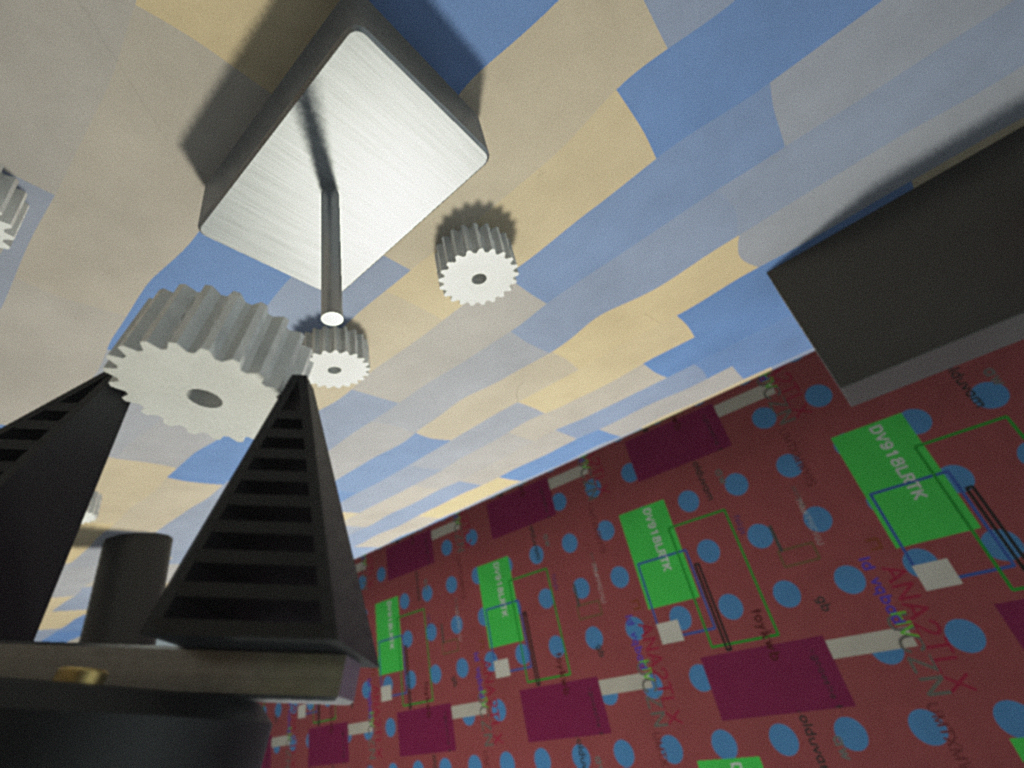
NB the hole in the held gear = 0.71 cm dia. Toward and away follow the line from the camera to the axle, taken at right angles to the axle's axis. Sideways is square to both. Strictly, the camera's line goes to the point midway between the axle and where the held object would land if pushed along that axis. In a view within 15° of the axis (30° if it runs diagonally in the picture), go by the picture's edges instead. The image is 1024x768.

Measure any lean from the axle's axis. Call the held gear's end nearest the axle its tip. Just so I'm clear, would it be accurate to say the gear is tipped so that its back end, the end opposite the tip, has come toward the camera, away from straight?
Yes

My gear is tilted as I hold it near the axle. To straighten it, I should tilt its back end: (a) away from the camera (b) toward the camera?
a

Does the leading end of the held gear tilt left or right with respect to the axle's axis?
right

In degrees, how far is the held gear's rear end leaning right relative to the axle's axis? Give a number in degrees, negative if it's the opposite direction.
-15

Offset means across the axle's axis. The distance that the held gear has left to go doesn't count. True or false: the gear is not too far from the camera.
True

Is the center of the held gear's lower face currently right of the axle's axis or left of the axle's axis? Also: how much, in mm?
left, 22.5 mm

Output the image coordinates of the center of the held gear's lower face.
(233, 343)

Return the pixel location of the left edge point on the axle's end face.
(321, 318)

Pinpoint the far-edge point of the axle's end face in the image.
(331, 325)

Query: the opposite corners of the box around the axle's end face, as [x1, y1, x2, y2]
[321, 312, 343, 325]

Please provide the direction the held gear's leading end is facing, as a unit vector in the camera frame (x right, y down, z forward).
[0.03, -0.79, 0.62]

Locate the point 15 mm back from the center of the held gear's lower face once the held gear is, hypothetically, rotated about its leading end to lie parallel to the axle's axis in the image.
(226, 398)

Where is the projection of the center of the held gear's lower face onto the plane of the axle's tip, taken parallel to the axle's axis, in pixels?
(238, 302)
